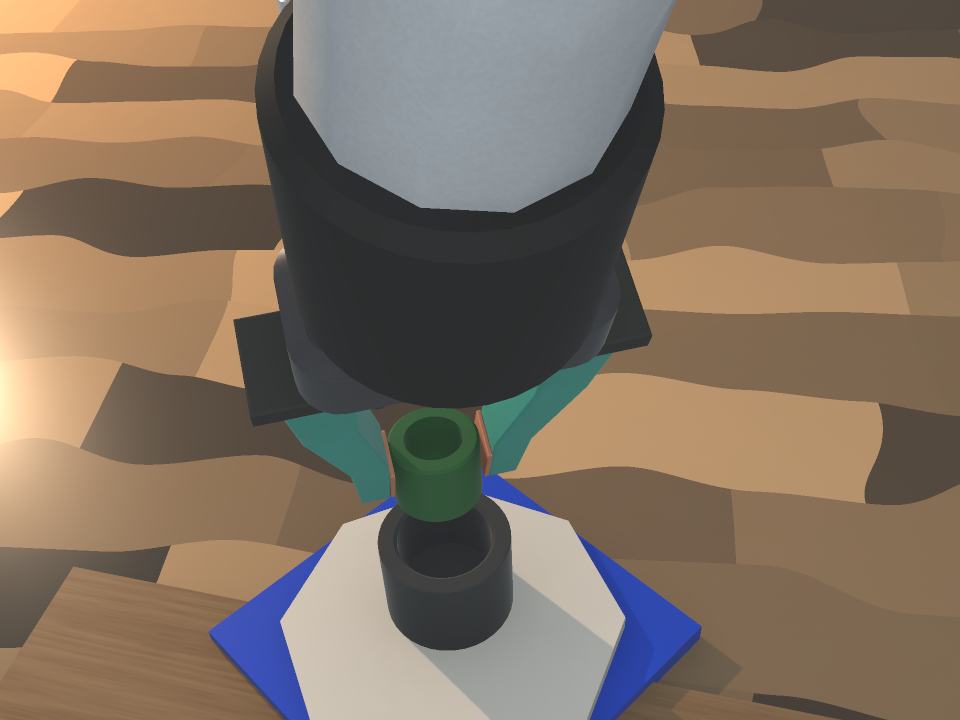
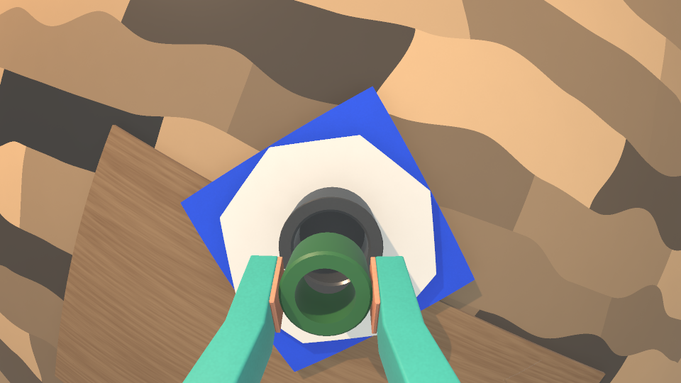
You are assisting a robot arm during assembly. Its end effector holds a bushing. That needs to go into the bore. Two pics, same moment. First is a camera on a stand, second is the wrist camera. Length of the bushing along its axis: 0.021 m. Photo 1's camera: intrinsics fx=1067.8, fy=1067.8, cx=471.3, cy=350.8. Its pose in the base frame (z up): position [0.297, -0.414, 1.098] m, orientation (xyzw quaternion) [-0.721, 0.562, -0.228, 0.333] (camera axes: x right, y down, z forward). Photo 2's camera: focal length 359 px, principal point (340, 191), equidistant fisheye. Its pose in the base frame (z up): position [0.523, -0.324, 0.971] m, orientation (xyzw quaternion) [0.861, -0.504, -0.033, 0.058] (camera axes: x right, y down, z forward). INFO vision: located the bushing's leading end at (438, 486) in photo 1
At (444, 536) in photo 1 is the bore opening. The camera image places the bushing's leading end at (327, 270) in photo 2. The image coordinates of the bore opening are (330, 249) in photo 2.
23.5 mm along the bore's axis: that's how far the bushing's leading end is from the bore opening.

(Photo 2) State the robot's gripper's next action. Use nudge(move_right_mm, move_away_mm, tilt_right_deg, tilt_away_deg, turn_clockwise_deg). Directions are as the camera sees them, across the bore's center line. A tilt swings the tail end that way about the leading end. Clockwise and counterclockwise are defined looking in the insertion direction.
nudge(0.3, -0.3, 0, 0, 0)
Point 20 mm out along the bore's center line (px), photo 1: (439, 493)
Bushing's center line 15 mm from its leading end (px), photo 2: (326, 288)
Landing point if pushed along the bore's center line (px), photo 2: (329, 249)
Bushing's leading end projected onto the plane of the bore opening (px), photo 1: (443, 537)
